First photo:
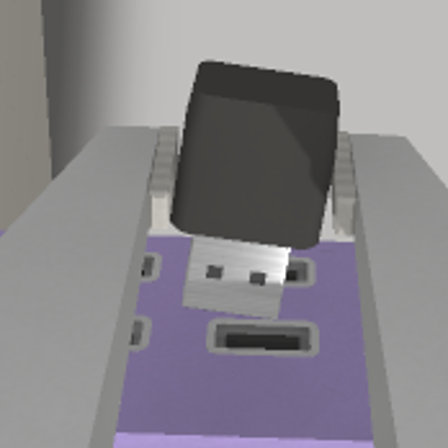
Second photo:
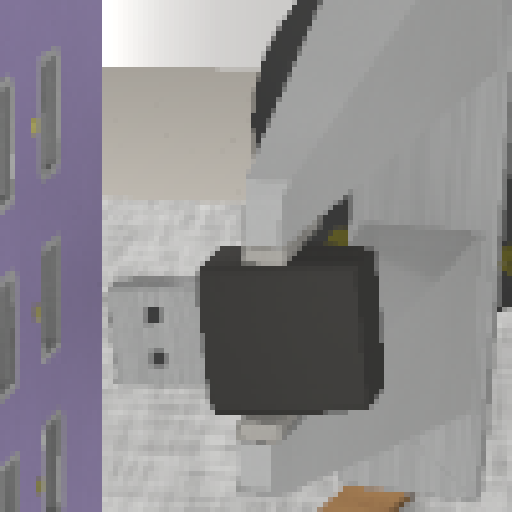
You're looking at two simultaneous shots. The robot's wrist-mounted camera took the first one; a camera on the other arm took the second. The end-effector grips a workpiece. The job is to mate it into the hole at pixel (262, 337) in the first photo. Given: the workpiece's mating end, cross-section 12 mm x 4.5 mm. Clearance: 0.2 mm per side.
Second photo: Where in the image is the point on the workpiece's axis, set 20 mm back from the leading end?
(281, 329)
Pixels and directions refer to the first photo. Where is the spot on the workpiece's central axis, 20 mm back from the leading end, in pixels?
(254, 162)
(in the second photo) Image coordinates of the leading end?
(115, 332)
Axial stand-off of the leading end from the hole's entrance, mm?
7 mm
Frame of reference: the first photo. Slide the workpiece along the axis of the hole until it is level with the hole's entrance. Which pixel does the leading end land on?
(228, 350)
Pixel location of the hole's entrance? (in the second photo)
(51, 298)
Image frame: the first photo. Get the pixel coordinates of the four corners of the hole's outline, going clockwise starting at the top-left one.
(216, 323), (310, 326), (311, 351), (214, 348)
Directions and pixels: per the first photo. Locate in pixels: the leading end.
(230, 303)
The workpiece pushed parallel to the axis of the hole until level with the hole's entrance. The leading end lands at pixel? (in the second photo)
(59, 325)
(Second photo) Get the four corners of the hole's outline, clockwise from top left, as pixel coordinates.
(43, 253), (58, 241), (58, 341), (44, 354)
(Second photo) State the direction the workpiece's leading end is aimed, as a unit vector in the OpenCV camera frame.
[-0.90, -0.03, 0.44]
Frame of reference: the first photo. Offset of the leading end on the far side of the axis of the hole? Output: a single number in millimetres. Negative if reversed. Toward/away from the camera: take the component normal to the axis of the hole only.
-3
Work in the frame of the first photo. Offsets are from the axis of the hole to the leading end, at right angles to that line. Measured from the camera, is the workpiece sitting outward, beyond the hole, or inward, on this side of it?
Inward
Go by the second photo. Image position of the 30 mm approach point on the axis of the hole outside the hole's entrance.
(302, 324)
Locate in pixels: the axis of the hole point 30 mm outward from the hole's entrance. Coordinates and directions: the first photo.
(270, 129)
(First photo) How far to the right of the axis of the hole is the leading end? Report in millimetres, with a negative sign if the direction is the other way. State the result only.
-4
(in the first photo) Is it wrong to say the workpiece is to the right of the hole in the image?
Yes
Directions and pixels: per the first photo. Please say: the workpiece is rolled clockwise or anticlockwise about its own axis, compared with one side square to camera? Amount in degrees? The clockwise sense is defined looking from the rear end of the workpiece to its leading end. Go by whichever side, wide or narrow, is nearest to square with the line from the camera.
4° anticlockwise
